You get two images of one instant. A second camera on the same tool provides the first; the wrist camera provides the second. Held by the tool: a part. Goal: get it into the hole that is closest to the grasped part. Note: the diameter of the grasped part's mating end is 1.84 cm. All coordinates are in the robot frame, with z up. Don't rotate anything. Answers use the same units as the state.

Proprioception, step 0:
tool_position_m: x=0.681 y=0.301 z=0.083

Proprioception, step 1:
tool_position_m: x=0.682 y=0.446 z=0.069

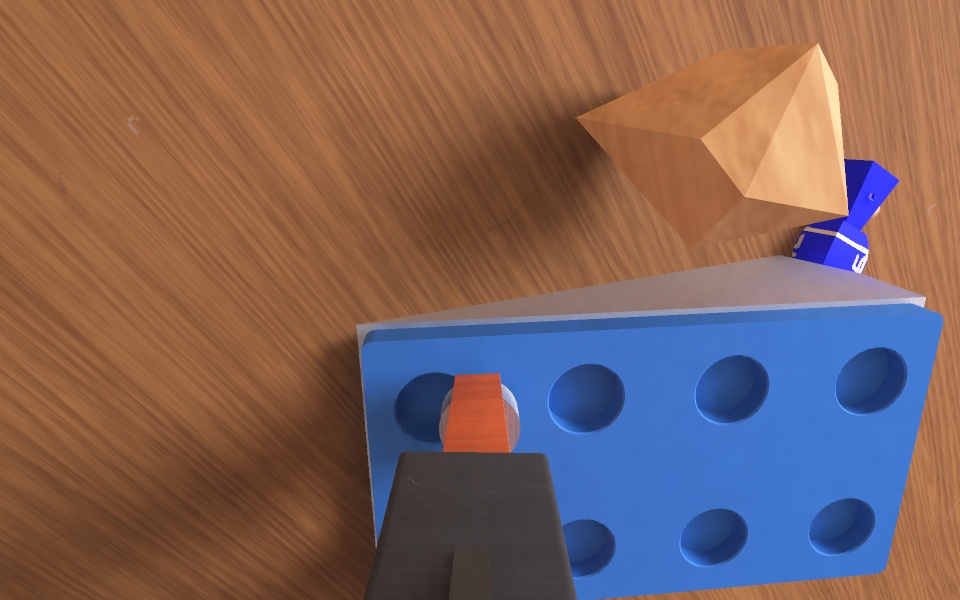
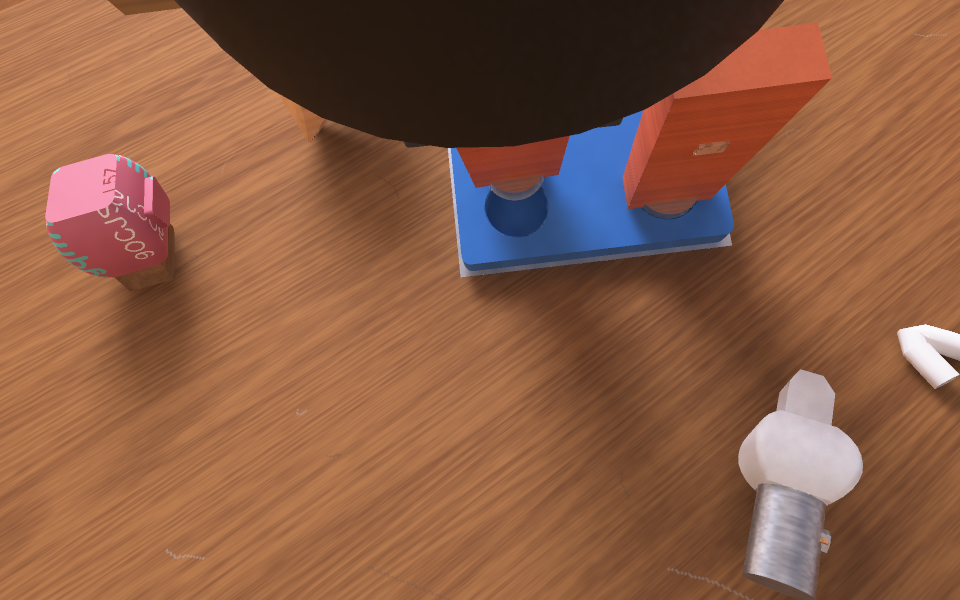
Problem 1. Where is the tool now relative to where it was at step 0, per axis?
x=0.001 y=0.145 z=-0.014
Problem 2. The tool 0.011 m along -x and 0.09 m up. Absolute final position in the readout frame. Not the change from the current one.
x=0.671 y=0.446 z=0.159
